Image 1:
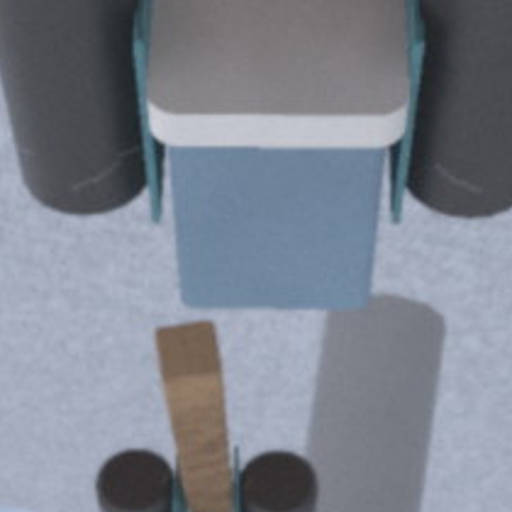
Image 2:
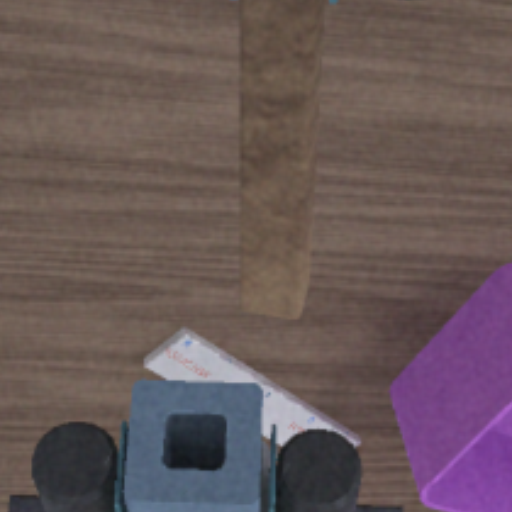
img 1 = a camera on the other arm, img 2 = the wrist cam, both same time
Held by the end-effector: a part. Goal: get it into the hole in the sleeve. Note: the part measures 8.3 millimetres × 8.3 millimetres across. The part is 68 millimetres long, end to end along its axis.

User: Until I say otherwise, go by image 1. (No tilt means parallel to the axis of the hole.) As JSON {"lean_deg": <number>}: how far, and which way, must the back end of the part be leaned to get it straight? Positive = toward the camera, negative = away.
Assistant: {"lean_deg": 14}
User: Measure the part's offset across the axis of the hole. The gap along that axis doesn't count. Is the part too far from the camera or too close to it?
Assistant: Too far from the camera, by 8.6 mm.
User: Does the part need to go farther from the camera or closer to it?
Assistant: Closer to the camera, by 8.6 mm.
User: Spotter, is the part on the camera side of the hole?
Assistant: No
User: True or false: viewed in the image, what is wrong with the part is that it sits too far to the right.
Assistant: False
